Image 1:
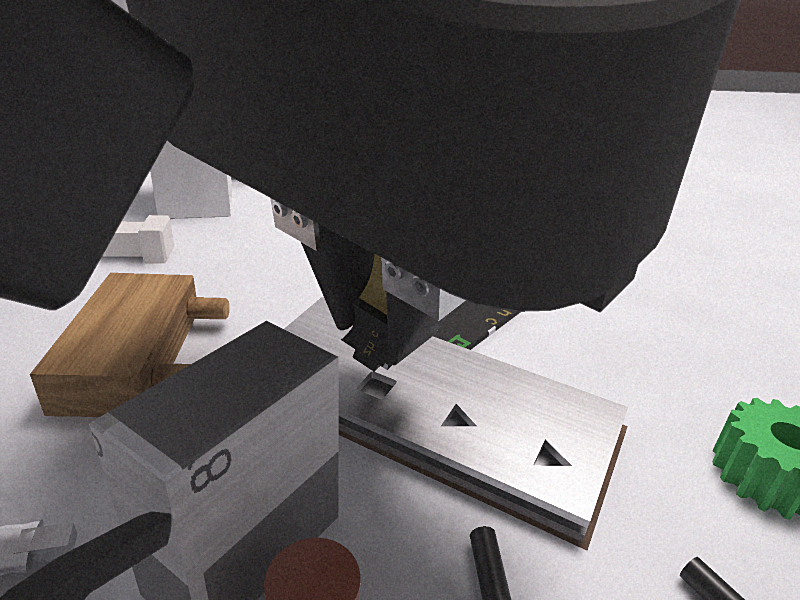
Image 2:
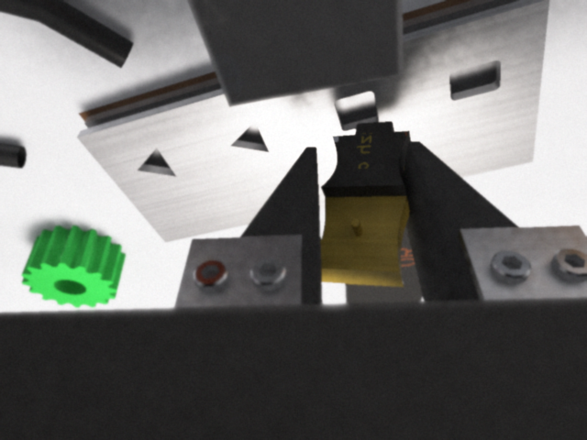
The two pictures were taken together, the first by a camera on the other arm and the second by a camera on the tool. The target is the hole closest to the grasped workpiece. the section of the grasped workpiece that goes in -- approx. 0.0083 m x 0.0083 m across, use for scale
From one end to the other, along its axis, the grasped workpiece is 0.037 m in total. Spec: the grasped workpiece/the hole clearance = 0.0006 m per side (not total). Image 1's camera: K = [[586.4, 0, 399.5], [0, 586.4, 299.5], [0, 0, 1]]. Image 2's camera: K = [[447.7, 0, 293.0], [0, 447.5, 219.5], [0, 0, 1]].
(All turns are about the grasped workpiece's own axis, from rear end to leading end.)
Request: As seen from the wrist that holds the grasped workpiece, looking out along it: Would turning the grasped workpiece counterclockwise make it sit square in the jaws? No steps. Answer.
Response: no

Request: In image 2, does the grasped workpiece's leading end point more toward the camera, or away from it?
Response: away
